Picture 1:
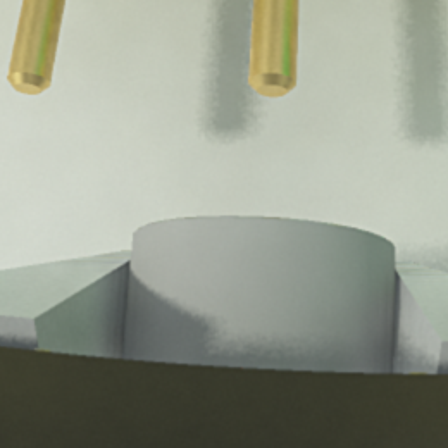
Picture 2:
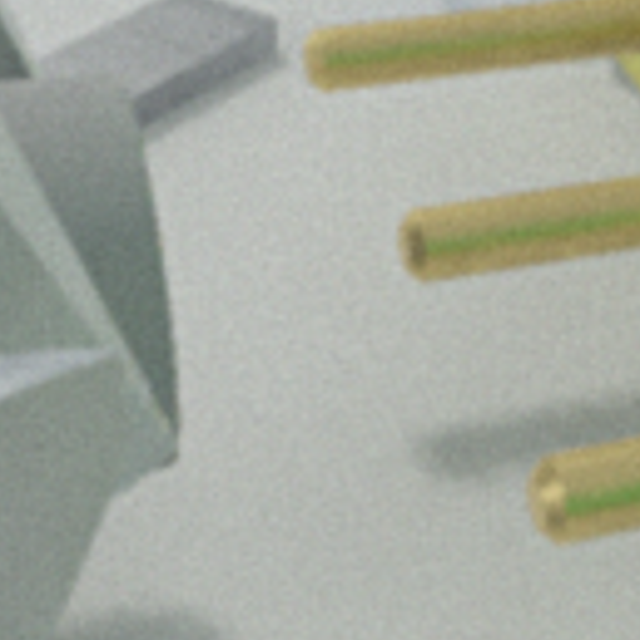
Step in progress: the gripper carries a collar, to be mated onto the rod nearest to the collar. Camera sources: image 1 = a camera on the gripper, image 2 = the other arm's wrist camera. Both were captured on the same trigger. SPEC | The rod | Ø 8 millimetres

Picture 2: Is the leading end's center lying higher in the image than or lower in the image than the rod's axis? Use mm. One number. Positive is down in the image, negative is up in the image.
-2.1

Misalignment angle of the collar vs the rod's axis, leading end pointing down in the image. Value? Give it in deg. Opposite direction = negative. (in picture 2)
0

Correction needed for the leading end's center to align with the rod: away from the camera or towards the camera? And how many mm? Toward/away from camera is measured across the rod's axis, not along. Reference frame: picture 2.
1.6 mm away

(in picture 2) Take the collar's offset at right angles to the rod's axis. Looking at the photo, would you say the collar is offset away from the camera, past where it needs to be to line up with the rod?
No
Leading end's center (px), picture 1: (263, 245)
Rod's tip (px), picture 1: (272, 91)
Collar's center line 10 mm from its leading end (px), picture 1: (260, 311)
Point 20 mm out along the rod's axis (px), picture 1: (266, 209)
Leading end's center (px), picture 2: (142, 267)
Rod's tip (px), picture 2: (403, 248)
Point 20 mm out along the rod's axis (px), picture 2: (207, 278)
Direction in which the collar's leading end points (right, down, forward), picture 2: [0.92, -0.13, 0.36]
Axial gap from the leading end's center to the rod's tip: 26.3 mm
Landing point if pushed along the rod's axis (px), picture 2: (403, 228)
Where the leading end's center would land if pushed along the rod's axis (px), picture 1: (272, 84)
